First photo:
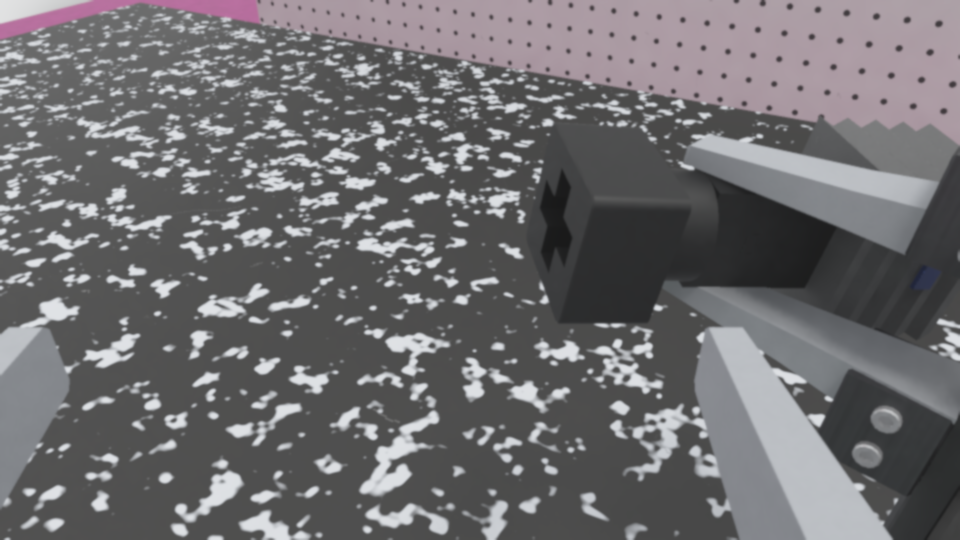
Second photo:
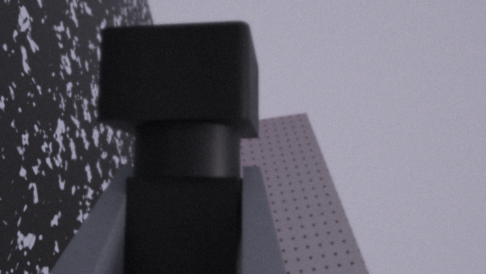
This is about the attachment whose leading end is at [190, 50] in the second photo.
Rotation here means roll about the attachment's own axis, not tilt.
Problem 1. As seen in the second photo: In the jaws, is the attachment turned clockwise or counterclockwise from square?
Counterclockwise
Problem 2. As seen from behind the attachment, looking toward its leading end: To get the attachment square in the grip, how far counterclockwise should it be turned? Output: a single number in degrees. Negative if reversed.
-6
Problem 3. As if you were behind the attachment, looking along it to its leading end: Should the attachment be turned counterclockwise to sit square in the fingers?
No
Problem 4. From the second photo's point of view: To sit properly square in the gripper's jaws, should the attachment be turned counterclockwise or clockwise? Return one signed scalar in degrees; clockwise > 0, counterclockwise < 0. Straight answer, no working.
+6
